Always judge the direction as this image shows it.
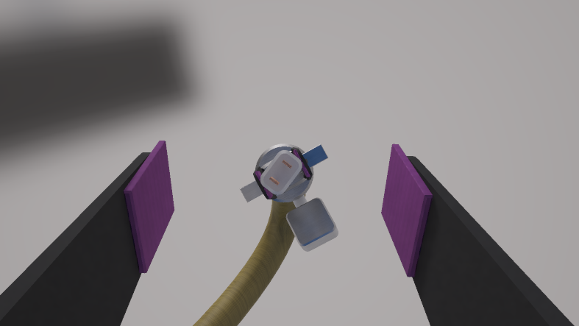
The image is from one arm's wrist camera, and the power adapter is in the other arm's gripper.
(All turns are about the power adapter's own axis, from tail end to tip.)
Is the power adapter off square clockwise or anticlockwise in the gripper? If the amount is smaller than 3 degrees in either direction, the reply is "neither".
anticlockwise

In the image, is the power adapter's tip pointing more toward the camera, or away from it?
toward

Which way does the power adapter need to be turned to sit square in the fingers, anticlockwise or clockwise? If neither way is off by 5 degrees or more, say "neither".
clockwise
